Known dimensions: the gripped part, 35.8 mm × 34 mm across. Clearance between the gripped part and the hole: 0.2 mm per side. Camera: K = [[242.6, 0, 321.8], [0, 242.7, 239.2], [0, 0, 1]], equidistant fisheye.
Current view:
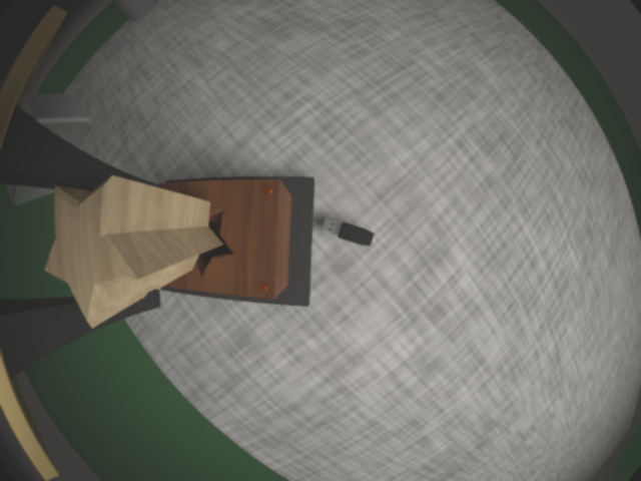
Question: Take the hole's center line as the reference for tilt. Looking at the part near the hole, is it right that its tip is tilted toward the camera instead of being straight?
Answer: No
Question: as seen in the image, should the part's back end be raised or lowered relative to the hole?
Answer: it should be raised.
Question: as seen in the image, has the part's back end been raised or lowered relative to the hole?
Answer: it's been lowered.
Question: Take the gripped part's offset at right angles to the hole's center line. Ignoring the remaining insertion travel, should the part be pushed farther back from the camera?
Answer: No.
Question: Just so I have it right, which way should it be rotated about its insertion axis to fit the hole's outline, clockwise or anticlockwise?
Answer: Clockwise
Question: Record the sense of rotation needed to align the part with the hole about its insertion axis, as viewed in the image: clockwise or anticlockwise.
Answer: clockwise
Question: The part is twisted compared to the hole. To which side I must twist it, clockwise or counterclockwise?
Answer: Clockwise
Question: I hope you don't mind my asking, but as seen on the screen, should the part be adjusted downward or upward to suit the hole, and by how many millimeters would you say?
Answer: Downward, 3.1 mm
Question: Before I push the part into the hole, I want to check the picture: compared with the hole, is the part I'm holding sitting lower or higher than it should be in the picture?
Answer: higher
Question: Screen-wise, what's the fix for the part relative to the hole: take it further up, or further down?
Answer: Take it further down on the screen.
